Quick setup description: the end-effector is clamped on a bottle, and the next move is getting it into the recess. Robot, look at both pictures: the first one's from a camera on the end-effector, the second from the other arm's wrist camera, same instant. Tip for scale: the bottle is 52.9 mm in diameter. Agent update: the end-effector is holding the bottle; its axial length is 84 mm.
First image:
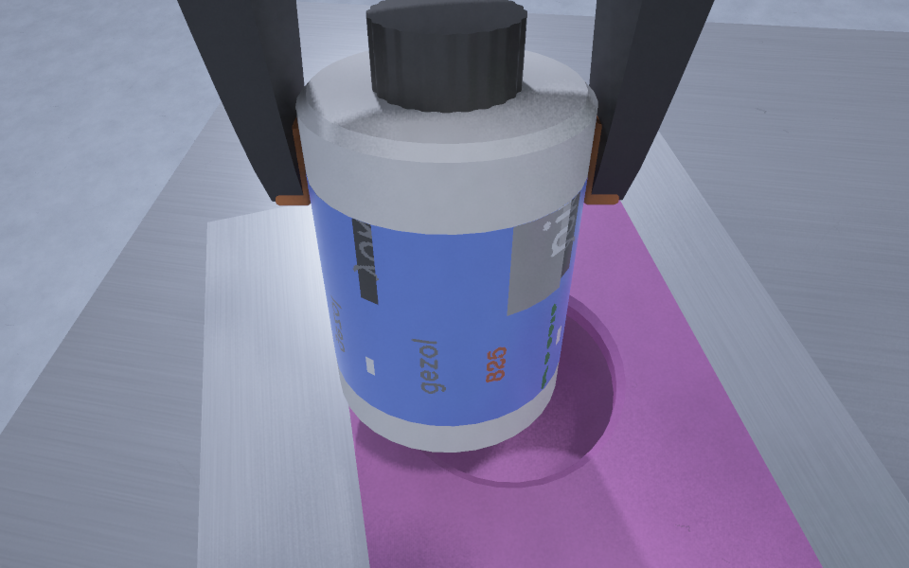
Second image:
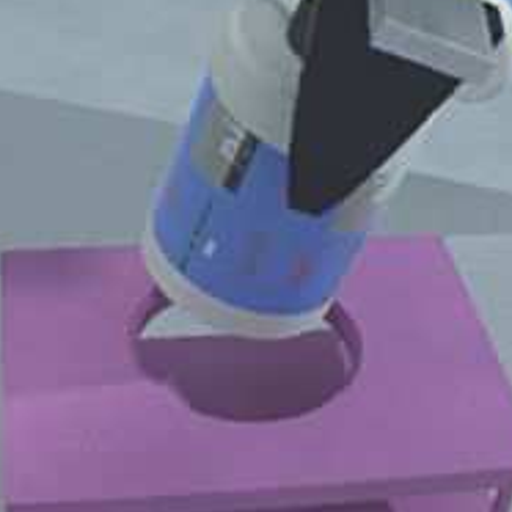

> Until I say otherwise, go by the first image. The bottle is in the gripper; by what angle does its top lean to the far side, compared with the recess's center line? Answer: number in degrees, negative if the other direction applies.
16

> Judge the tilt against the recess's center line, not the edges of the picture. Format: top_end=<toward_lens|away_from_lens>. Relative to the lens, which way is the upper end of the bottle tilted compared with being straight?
top_end=away_from_lens

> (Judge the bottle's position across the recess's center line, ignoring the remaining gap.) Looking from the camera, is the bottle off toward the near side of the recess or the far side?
Near side

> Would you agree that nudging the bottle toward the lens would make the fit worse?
Yes

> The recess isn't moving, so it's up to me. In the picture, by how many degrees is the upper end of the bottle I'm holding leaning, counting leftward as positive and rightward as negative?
-3°
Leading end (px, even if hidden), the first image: [448, 367]
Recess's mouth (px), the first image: [506, 371]
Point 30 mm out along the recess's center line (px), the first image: [508, 308]
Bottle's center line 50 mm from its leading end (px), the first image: [447, 191]
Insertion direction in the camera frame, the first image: [0.06, 0.60, 0.80]
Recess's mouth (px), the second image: [245, 339]
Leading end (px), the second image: [235, 269]
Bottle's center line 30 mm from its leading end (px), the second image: [275, 185]
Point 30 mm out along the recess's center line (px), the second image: [254, 247]
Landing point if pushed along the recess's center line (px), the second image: [232, 301]
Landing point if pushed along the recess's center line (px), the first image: [450, 387]

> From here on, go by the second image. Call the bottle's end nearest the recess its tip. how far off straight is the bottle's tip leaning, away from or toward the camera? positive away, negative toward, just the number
+3°

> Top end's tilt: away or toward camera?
toward

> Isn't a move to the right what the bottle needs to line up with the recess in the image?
Yes

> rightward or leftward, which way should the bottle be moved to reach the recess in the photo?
rightward
